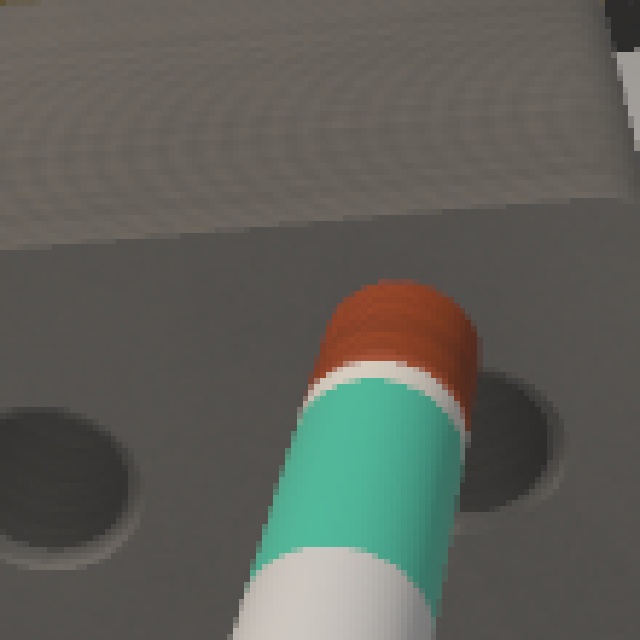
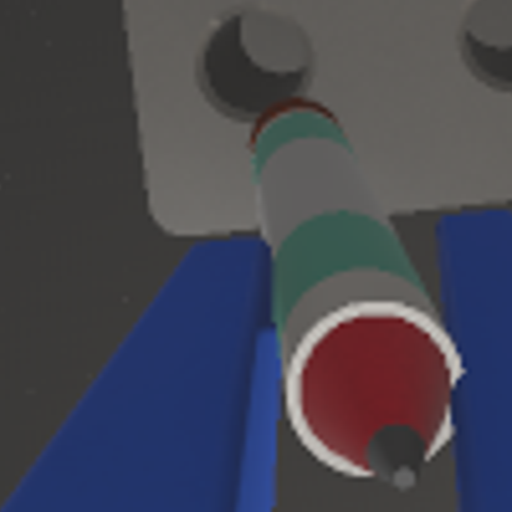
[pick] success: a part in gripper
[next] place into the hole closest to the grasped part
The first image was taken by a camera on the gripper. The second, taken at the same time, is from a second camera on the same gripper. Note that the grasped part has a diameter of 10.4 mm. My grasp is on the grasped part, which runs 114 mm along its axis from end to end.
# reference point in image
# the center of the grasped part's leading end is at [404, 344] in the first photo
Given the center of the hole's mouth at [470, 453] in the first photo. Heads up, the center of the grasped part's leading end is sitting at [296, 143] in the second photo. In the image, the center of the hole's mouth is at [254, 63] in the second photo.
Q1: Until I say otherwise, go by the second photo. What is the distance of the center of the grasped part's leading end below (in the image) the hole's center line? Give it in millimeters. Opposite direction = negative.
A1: 8.8
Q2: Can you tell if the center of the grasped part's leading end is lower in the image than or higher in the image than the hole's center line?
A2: lower
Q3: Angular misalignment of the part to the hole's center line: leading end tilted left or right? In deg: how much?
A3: left, 7°
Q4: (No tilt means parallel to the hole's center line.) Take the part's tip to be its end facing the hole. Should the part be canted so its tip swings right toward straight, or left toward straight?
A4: Right
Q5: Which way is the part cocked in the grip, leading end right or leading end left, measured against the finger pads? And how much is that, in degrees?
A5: left, 7°
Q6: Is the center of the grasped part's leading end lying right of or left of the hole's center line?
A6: right
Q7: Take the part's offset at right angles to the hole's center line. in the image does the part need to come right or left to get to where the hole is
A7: left
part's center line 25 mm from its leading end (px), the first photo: [352, 560]
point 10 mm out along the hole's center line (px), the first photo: [474, 535]
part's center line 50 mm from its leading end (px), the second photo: [324, 230]
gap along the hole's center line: 0.6 mm
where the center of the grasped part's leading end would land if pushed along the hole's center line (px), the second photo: [296, 142]
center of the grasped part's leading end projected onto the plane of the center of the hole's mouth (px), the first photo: [404, 339]
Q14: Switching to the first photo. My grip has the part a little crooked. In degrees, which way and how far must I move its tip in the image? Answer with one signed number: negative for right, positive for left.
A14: 7°
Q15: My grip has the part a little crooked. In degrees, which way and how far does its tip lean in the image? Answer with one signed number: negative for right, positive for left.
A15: -7°
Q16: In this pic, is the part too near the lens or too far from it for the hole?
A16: Too near
